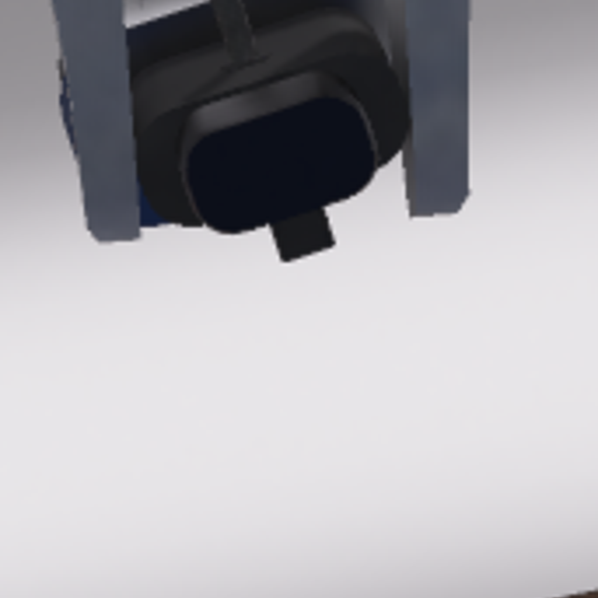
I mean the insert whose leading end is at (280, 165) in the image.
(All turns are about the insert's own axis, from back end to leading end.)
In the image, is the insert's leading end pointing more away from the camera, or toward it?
toward

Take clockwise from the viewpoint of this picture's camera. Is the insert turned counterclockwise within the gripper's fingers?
yes
